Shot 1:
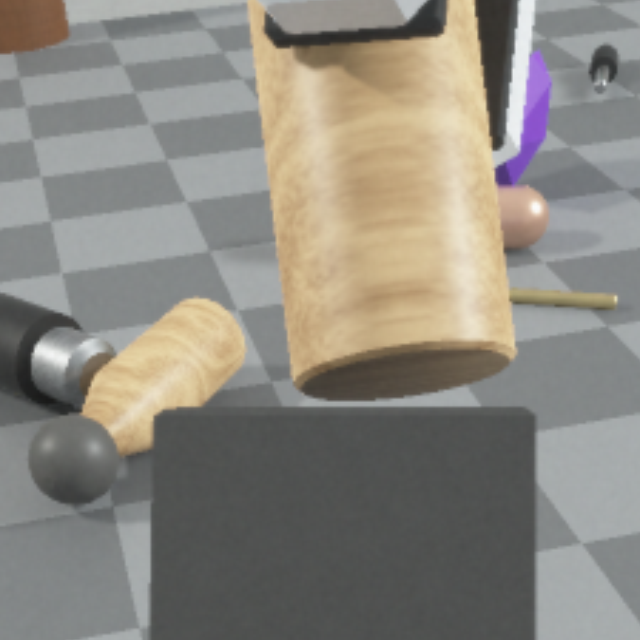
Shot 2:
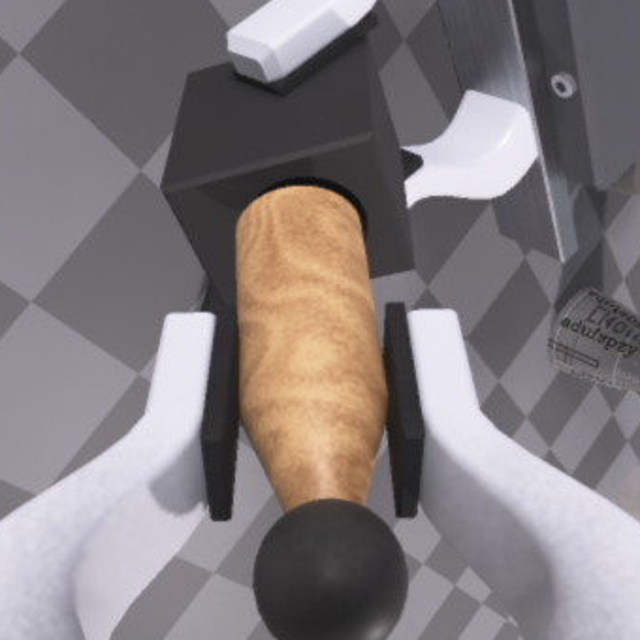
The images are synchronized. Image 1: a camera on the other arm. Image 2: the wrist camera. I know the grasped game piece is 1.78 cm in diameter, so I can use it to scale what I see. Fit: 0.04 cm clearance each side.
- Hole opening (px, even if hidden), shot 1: (354, 445)
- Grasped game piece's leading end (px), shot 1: (404, 376)
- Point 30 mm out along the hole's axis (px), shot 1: (358, 76)
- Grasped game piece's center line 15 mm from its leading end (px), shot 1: (382, 189)
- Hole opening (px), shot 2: (307, 227)
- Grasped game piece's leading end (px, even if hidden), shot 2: (298, 230)
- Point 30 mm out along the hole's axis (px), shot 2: (303, 378)
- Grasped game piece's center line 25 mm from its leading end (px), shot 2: (311, 373)
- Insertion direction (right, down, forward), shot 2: [0.00, -0.67, 0.74]
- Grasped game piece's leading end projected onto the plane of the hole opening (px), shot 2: (299, 207)
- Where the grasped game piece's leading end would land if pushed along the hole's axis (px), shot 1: (404, 445)
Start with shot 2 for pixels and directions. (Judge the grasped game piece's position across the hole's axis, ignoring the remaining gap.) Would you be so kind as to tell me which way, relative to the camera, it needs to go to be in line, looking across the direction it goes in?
Away from the camera
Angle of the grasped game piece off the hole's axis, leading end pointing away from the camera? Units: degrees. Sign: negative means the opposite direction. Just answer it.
-6
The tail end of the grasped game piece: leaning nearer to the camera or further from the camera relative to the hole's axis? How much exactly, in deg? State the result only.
6° further
